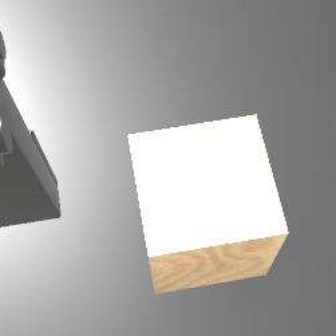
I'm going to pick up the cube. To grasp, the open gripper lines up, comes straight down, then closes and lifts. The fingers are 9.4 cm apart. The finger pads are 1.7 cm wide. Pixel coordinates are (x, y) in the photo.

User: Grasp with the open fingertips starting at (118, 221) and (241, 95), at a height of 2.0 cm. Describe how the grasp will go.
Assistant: It slips out as the fingers close.
